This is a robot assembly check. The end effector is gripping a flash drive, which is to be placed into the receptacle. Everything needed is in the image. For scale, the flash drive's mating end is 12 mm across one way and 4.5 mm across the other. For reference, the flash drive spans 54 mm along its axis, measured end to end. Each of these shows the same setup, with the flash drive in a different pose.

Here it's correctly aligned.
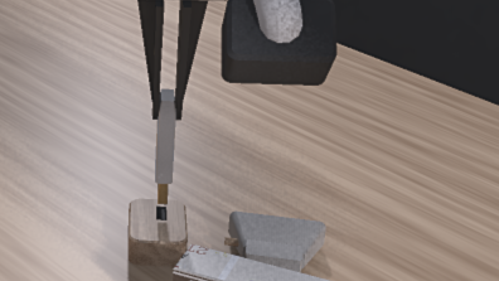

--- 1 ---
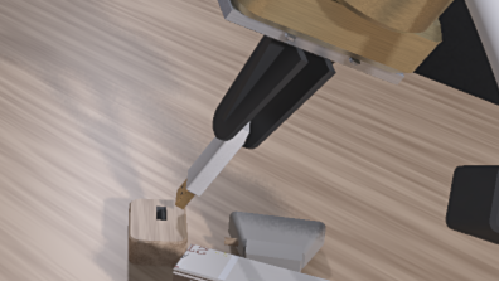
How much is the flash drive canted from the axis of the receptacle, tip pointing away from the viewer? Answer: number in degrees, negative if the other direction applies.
8

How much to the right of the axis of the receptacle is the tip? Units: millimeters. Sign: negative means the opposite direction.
8.2

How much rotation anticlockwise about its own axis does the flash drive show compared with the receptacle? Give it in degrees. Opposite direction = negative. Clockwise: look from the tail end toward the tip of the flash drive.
-4

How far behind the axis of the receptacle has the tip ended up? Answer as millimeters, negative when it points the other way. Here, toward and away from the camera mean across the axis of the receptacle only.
3.9

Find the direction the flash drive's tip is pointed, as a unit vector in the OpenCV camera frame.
[-0.46, 0.69, 0.55]

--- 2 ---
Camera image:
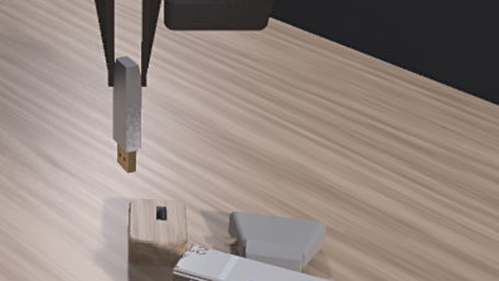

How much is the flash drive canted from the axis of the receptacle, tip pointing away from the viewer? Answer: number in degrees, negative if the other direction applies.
-1

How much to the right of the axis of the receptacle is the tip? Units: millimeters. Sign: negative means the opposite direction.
-17.3

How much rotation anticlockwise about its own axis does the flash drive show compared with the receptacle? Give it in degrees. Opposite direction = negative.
26

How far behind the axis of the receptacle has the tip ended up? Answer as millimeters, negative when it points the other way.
4.9

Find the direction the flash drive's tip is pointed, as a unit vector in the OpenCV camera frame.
[0.03, 0.90, 0.43]

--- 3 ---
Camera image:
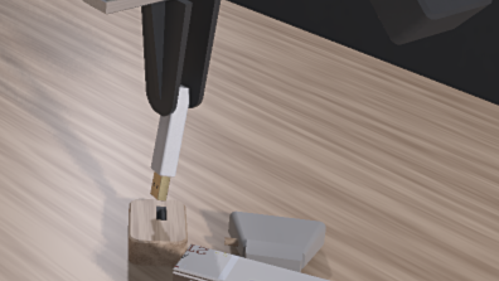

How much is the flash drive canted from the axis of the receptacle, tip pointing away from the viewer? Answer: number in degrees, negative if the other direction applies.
-19

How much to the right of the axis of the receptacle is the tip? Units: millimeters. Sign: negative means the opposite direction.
-2.0

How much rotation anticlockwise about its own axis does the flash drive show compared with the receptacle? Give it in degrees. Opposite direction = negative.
14

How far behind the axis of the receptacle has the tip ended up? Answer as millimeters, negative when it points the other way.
0.3

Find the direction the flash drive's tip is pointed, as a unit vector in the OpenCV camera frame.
[-0.16, 0.98, 0.14]
